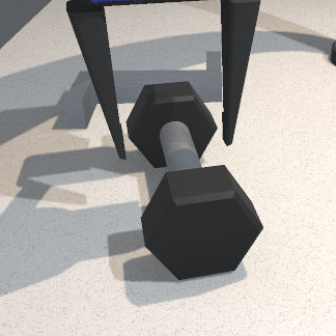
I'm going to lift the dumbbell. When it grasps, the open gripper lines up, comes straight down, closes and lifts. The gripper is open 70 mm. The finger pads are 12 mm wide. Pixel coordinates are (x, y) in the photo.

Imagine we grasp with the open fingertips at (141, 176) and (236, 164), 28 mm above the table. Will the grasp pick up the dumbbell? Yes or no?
Yes
